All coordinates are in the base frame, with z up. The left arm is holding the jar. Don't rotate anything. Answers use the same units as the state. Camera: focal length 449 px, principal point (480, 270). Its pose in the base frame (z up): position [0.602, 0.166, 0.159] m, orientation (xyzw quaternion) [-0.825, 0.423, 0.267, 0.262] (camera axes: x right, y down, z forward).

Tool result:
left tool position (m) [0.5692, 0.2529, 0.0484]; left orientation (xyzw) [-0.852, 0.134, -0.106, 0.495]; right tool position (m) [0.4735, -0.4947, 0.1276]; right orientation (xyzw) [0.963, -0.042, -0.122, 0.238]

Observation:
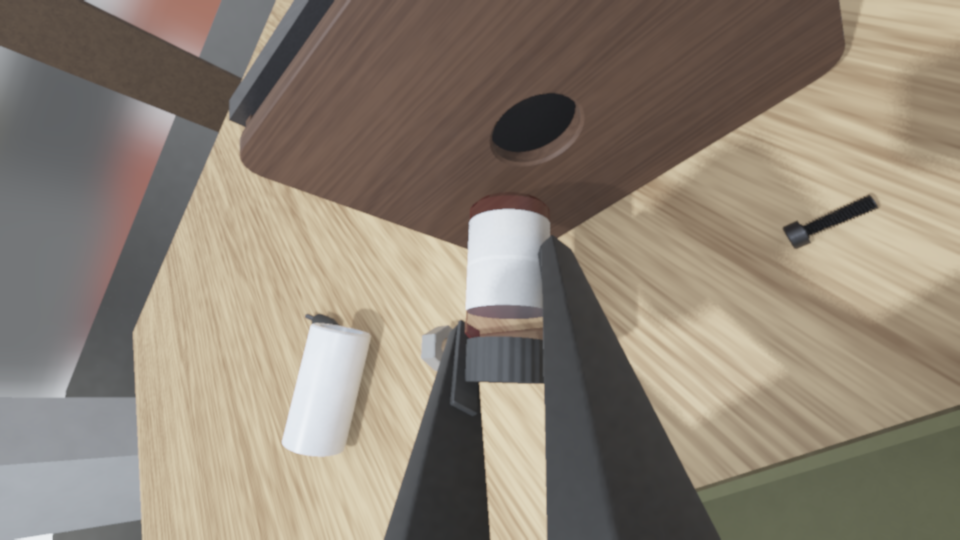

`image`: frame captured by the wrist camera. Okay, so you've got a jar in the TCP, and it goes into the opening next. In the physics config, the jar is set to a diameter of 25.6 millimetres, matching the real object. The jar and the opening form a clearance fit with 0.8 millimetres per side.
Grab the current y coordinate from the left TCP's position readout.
0.2529 m

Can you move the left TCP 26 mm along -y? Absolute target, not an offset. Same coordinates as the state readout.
[0.5692, 0.2269, 0.0484]

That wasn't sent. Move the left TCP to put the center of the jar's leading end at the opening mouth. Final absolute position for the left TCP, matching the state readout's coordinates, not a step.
[0.5924, 0.2509, 0.0565]
